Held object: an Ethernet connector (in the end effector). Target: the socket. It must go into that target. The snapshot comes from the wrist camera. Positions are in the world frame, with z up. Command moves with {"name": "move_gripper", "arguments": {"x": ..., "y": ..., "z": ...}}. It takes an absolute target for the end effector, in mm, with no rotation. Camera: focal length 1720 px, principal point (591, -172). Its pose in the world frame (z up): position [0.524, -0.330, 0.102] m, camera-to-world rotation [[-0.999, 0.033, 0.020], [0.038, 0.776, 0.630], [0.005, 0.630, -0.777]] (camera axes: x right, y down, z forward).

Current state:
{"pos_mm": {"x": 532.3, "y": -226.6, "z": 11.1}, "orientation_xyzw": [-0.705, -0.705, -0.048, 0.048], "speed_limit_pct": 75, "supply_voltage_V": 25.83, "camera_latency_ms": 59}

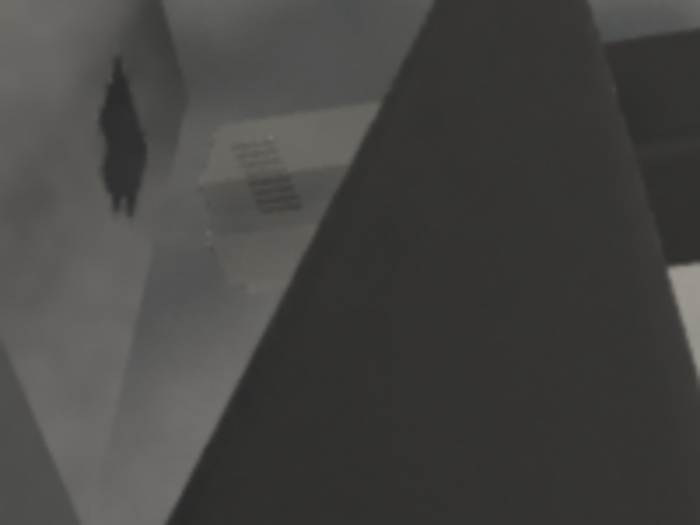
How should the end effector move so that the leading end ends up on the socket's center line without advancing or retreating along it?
{"name": "move_gripper", "arguments": {"x": 532.3, "y": -226.6, "z": 3.3}}
